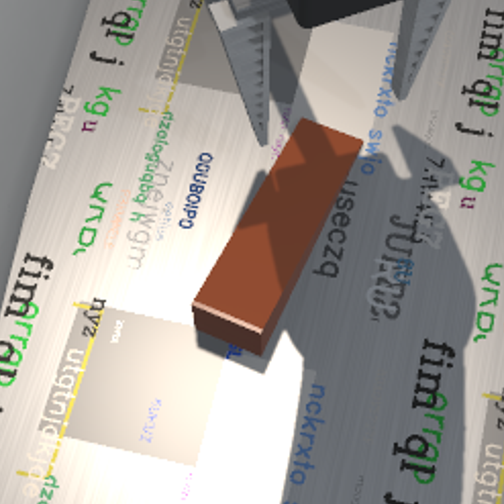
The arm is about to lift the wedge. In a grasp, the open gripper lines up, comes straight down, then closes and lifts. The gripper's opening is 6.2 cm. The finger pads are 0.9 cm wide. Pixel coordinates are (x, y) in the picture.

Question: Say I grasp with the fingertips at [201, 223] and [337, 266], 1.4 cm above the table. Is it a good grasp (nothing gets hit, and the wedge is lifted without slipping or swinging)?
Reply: Yes.
